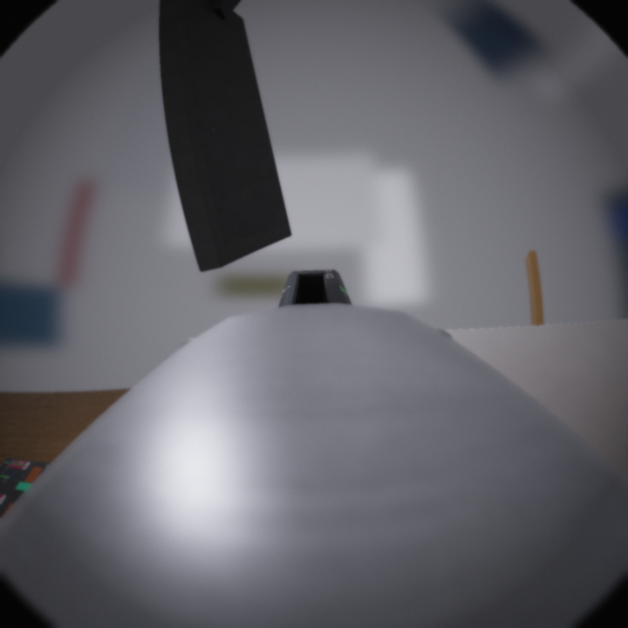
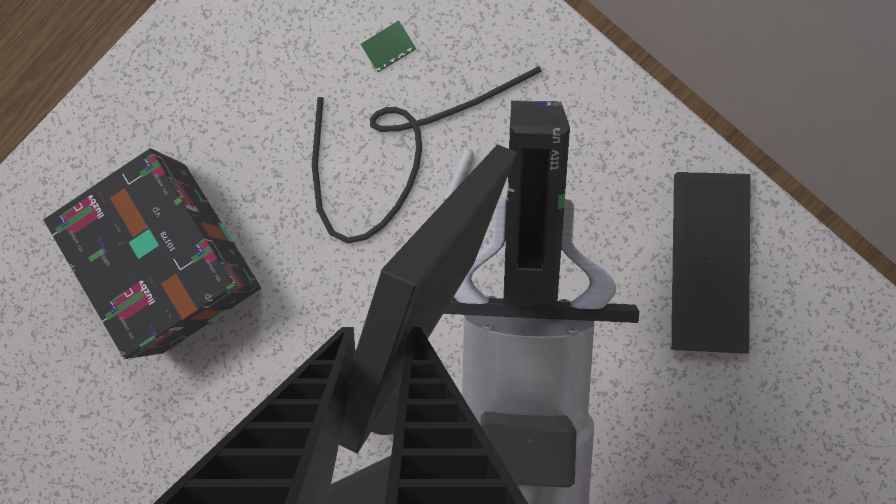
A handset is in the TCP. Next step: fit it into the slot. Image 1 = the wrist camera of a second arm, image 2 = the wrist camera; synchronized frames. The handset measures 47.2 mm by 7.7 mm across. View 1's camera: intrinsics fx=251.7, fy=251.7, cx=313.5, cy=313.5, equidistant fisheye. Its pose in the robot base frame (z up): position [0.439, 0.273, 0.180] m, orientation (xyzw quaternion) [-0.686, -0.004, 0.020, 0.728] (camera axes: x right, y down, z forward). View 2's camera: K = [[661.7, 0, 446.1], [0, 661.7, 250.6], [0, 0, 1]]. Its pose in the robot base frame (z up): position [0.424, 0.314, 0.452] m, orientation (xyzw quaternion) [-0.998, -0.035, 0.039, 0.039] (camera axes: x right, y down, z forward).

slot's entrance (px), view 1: [311, 293]
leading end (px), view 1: [255, 249]
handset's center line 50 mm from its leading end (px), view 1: [224, 113]
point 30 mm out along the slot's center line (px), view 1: [307, 196]
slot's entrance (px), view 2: [532, 211]
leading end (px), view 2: [485, 205]
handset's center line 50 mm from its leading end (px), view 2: [450, 254]
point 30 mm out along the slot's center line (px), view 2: [534, 239]
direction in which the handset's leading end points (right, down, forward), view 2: [0.27, -0.36, 0.89]
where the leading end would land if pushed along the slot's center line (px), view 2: [487, 194]
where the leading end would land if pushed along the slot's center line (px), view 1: [259, 289]

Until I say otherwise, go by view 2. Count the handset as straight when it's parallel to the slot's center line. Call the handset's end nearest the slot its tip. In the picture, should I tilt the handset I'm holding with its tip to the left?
Yes

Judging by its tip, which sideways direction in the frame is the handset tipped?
Right

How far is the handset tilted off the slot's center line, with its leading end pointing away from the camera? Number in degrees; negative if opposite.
+0.6

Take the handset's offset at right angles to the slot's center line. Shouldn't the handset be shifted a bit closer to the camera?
No

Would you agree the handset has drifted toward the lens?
Yes

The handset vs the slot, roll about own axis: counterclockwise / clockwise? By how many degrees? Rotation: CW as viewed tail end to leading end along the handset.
clockwise, 18.4°

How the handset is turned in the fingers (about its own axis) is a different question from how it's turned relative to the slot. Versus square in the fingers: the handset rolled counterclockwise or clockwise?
clockwise

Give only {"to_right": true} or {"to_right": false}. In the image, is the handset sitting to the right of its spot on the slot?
{"to_right": false}

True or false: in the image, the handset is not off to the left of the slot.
False
